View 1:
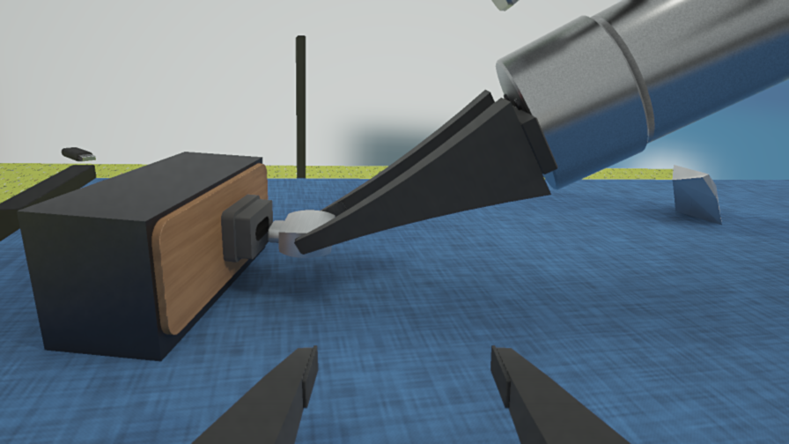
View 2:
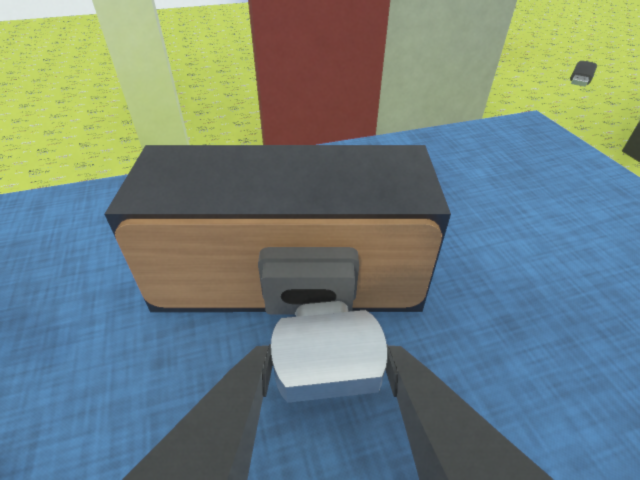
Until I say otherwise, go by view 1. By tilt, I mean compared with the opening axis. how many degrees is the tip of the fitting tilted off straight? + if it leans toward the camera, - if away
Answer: +6.2°
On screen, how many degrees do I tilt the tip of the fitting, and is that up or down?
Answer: 2.6°, up
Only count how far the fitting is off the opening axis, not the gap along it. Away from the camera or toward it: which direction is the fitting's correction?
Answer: Toward the camera.
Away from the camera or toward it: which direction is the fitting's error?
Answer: Away from the camera.
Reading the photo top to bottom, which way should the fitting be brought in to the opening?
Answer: Toward the top
